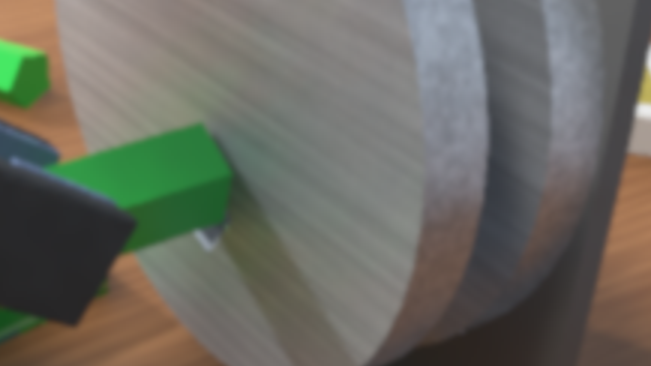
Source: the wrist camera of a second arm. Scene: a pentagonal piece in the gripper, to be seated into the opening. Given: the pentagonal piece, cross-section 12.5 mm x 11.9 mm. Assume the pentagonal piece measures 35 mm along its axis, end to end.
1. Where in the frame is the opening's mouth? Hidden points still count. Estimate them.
[198, 195]

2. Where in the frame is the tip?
[204, 171]

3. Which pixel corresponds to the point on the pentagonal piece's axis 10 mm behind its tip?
[131, 194]

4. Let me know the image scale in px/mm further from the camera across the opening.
3.6

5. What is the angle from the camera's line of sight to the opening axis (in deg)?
64°

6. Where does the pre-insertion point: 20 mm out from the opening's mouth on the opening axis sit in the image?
[53, 243]

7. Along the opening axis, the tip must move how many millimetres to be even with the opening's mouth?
0.7 mm

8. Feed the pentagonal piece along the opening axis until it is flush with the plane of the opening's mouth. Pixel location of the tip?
[209, 170]

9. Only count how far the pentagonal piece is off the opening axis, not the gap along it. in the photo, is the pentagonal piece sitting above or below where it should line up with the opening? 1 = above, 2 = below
1

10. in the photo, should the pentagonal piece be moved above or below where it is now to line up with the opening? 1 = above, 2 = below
2

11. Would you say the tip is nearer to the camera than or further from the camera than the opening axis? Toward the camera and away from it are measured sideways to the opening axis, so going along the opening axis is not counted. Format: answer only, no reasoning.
nearer

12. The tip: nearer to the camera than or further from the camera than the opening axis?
nearer

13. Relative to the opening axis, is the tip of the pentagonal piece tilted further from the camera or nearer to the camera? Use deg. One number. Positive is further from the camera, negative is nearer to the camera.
0

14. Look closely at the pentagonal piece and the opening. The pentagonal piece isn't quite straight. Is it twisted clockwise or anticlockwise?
anticlockwise

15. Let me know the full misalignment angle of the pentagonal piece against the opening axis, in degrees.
0°
